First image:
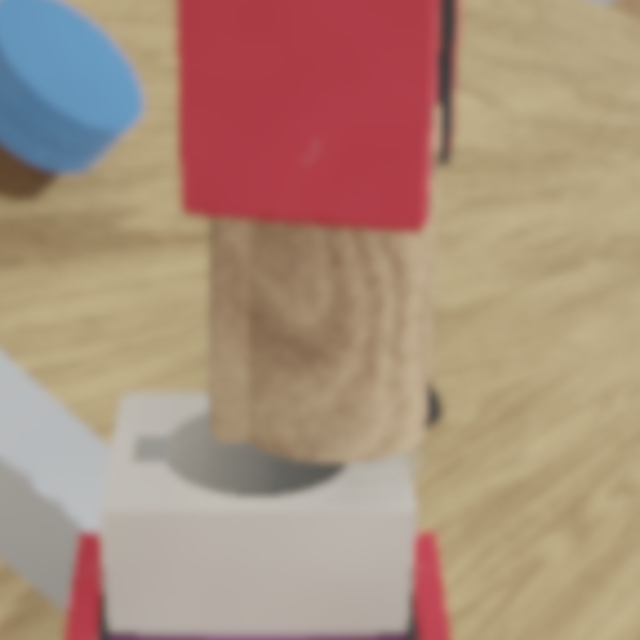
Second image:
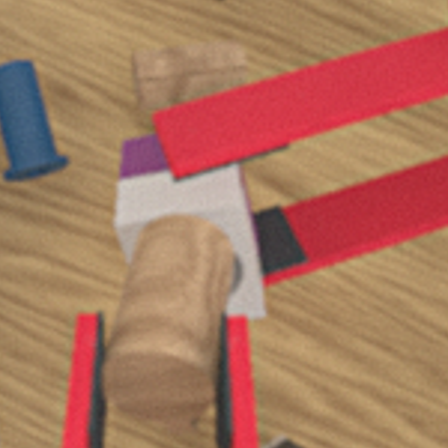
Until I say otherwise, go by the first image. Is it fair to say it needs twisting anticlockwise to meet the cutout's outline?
No

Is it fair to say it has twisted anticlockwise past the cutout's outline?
Yes

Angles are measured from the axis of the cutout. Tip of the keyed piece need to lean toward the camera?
No

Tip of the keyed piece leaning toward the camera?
Yes

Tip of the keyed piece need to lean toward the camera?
No

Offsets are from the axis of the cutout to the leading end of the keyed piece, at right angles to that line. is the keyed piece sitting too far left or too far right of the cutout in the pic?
too far right

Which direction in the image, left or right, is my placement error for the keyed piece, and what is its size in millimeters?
Right, 7.4 mm
